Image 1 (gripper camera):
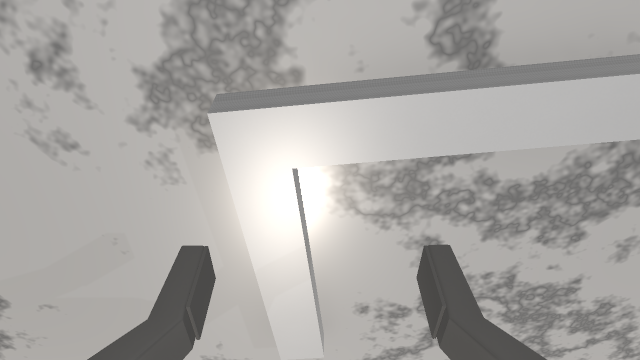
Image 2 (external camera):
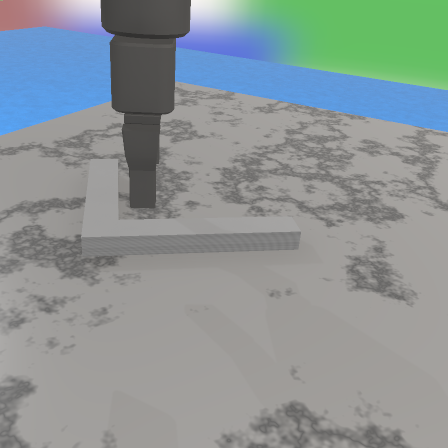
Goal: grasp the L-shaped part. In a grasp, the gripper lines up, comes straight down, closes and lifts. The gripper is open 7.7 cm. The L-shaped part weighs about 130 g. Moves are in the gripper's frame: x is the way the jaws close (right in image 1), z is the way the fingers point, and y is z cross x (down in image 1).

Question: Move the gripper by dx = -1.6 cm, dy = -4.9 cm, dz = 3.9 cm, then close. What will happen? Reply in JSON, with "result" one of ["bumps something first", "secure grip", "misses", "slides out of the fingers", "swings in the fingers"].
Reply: {"result": "bumps something first"}
